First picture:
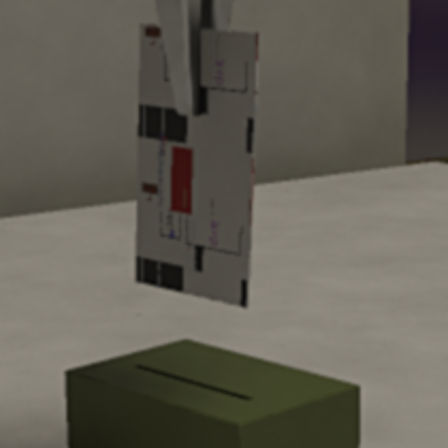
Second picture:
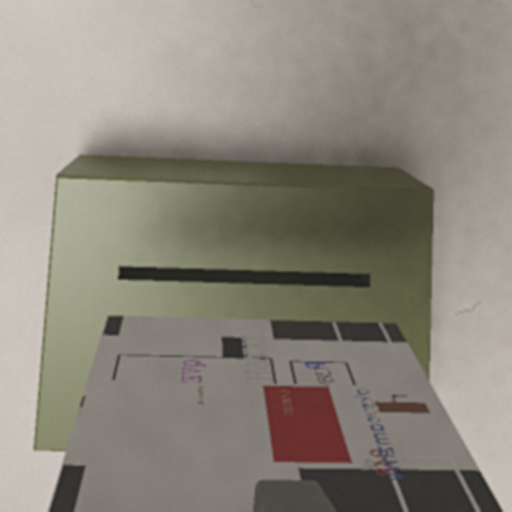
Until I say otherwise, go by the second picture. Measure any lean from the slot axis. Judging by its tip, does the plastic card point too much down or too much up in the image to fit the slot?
up
